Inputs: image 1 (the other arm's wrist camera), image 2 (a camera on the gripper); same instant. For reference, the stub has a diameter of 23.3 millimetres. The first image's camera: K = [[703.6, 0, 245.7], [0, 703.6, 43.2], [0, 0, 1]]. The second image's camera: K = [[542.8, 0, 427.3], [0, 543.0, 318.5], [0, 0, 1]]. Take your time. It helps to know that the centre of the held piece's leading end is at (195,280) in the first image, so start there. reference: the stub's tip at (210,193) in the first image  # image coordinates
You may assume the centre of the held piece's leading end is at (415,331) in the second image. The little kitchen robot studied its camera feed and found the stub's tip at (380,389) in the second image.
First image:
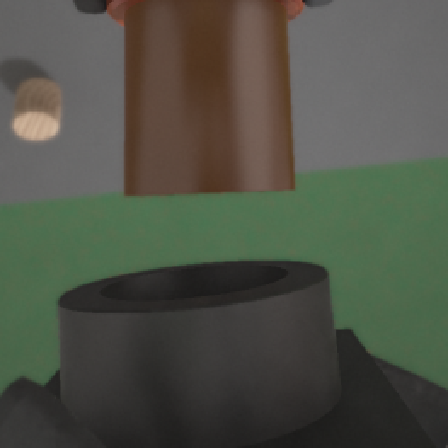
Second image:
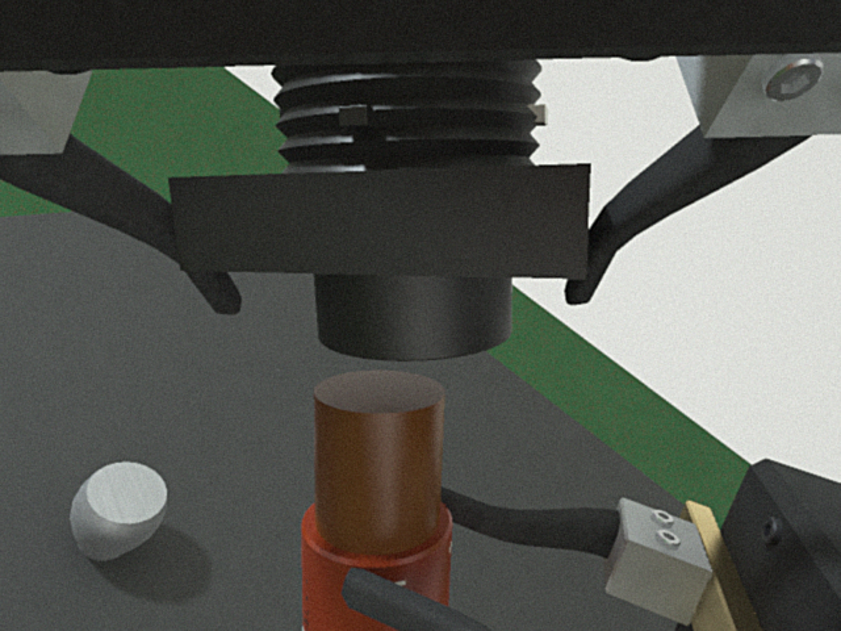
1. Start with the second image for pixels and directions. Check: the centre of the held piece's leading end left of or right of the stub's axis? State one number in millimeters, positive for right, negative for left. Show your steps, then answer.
Leading end at (415,331), stub at (380,389)
Gap along the axis ≈ 10.6 mm
Pushed straight on, it lands at (413,389)
Its miss has a component of 33.5 px right
Scale that way ≈ 5.58 px/mm
Offset = 33.5 / 5.58 = 6.0 mm
=> 6.0

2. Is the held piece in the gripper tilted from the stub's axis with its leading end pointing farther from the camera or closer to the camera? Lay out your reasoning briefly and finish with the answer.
If it were straight, the held piece would be seen about 77° from end-on
It's seen about 75° from end-on
Its back end leans 77 - 75 = 2° closer to the camera, so its leading end points farther from the camera
=> Farther
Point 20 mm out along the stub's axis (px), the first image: (214,350)
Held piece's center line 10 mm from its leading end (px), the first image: (201,365)
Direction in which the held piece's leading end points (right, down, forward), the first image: [-0.09, -0.98, 0.17]
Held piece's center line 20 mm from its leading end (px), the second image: (411,216)
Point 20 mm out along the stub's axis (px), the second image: (381,278)
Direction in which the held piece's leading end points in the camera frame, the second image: [0.02, 0.97, 0.24]
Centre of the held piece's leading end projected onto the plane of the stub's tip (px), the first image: (193,193)
